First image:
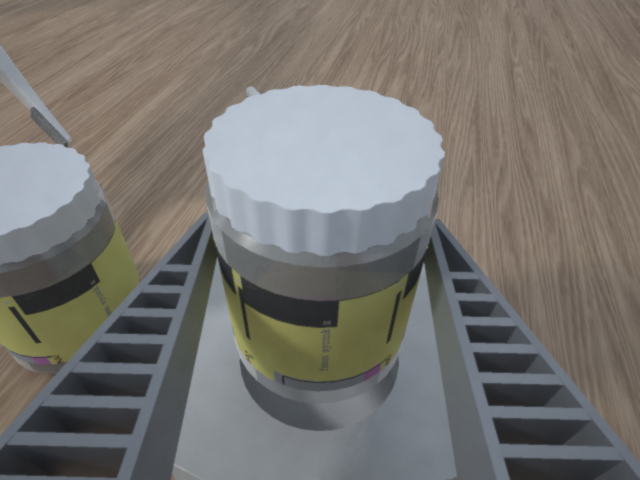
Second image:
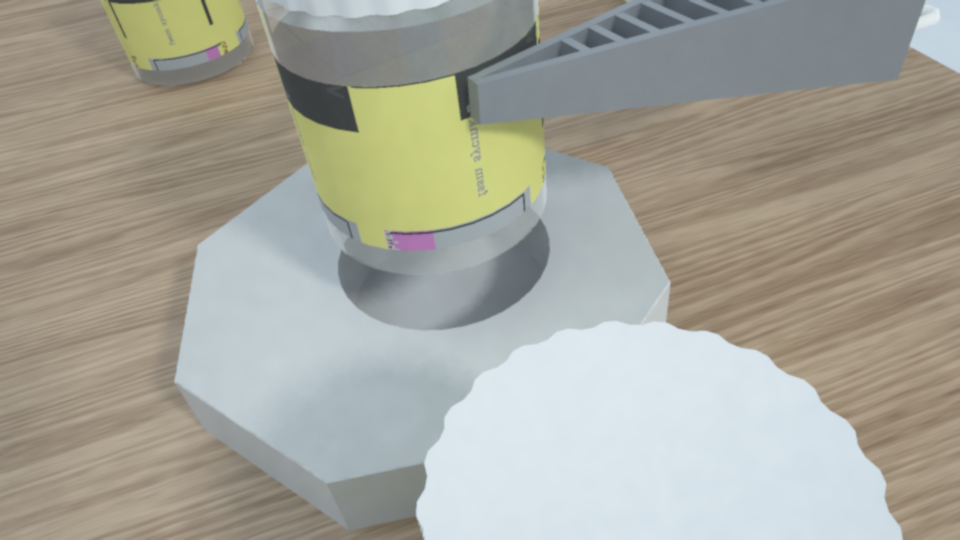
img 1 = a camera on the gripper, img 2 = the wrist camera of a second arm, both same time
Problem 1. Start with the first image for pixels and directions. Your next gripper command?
It's lined up and straight, so push it straight in.
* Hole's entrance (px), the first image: (319, 351)
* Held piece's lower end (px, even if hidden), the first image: (318, 326)
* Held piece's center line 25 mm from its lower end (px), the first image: (320, 282)
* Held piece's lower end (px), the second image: (437, 203)
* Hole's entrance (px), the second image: (443, 250)
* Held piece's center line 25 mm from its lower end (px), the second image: (423, 126)
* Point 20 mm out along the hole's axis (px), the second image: (433, 196)
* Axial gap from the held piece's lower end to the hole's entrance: 17.5 mm
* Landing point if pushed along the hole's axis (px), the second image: (445, 250)
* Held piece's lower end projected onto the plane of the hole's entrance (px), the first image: (318, 352)
